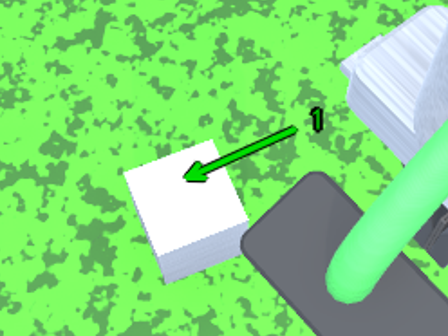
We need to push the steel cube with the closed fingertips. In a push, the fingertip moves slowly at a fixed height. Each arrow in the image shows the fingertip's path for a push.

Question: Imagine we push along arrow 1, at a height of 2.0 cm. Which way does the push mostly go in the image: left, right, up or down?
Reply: left

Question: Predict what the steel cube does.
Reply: It slides, and turns counterclockwise by about 25° (seen from above).
